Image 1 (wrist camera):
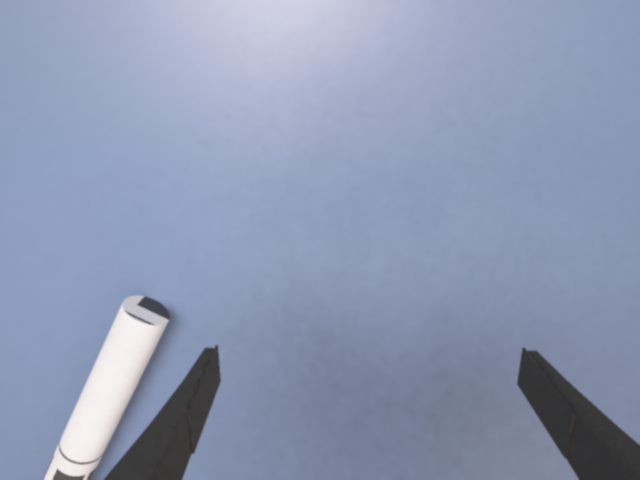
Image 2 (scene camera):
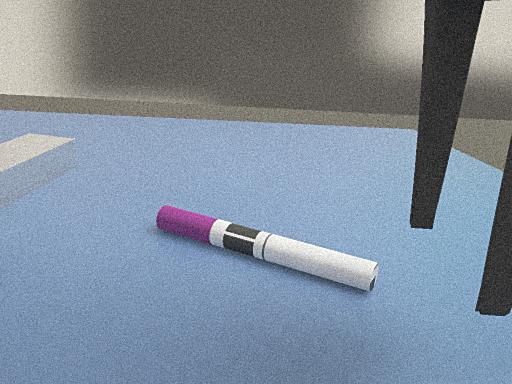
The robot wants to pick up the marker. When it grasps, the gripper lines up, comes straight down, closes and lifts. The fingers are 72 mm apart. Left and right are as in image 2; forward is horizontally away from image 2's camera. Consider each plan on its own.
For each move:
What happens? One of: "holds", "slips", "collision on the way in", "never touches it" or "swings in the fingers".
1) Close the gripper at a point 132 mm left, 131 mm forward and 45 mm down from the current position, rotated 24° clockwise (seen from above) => holds
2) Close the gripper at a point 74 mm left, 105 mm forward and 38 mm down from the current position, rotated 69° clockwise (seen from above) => slips
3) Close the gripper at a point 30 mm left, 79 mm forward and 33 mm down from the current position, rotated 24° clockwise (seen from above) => never touches it
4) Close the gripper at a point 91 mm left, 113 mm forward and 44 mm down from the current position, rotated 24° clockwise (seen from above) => holds
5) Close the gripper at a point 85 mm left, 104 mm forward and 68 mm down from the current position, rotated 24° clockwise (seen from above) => collision on the way in
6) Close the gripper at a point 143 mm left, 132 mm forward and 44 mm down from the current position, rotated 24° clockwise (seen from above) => never touches it
